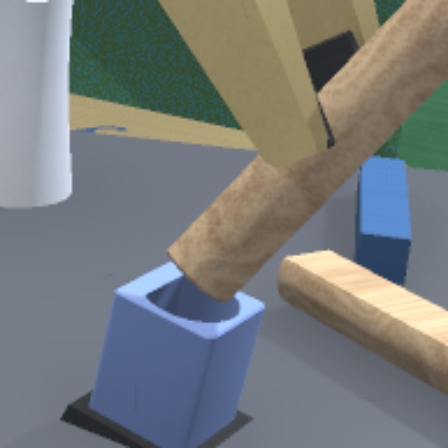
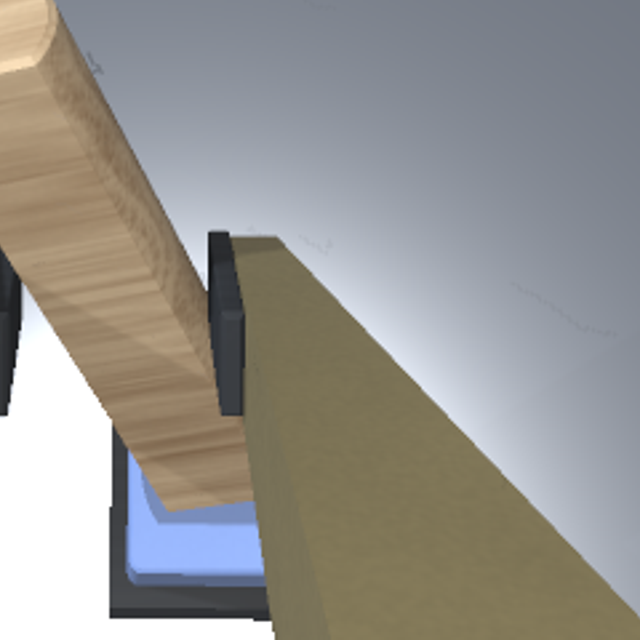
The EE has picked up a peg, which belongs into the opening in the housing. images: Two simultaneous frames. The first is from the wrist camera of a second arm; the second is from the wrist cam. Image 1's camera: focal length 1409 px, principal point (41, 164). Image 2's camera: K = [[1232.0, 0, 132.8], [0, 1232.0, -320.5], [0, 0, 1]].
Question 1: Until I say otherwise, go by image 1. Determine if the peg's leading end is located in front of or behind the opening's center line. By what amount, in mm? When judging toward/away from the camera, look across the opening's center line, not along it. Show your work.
Tip at (193, 272), opening at (191, 296)
Gap along the axis ≈ 4.7 mm
Pushed straight in, it lands at (187, 296)
Its miss has a component of 0.8 px toward the viewer
Scale that way ≈ 2.58 px/mm
Offset = 0.8 / 2.58 = 0.3 mm
Answer: 0.3 mm in front
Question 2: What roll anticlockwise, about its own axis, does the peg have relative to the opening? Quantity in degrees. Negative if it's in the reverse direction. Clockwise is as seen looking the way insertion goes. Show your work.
Across its tip, its midline runs from (172, 250) to (214, 295)
Matched to the opening, that would run from (173, 250) to (214, 295)
So it's rolled about 1° anticlockwise
Answer: 1
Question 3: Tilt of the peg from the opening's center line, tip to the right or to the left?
Left
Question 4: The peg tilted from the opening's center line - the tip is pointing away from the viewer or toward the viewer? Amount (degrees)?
12 degrees toward
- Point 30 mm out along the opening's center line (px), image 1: (231, 136)
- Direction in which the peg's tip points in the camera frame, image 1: [-0.66, 0.72, 0.22]
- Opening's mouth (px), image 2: (215, 467)
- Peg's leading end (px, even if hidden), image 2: (223, 467)
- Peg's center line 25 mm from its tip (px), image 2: (146, 333)
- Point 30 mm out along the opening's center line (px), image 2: (236, 426)
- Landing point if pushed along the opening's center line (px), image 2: (220, 472)
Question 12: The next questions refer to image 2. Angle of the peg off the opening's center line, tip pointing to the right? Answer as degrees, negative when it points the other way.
21
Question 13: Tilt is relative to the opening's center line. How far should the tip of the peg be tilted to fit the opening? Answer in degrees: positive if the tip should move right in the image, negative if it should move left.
-21°
